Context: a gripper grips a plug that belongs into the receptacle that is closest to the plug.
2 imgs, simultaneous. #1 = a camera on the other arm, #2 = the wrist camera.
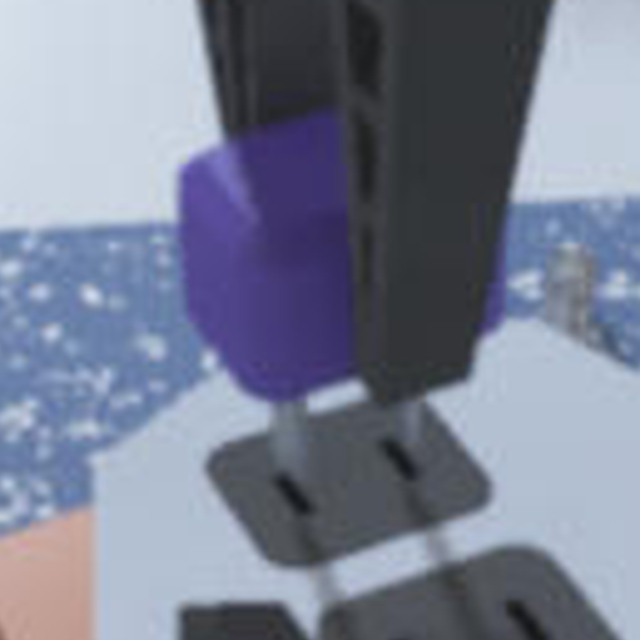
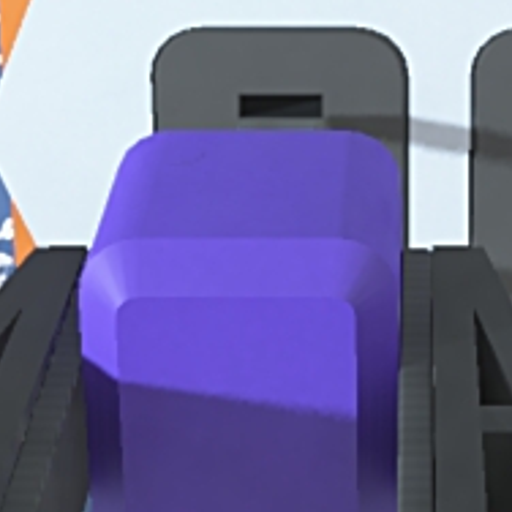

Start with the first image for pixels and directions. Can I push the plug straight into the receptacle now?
Yes. It's lined up and straight, so slide it straight in.
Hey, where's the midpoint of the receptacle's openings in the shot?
(347, 477)
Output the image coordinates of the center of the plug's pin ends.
(345, 450)
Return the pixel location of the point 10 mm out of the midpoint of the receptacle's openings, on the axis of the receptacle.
(345, 406)
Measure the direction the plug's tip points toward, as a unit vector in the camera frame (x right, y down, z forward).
[0.10, 0.81, 0.57]
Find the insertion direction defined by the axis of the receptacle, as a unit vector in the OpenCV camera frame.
[0.10, 0.81, 0.57]
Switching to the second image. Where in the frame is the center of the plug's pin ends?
(278, 196)
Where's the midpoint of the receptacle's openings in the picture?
(281, 174)
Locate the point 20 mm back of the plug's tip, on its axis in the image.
(261, 316)
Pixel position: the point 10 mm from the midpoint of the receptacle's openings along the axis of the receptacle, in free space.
(273, 228)
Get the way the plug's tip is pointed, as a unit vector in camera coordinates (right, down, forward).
[0.00, -0.30, 0.95]
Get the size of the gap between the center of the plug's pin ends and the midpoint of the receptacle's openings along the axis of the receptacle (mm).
4 mm
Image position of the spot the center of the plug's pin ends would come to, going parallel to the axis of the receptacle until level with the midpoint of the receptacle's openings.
(282, 175)
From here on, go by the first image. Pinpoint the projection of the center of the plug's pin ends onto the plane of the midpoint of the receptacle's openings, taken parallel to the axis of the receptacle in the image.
(346, 477)
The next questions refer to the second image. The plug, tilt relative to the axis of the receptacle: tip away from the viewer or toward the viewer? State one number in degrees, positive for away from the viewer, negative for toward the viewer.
0.0
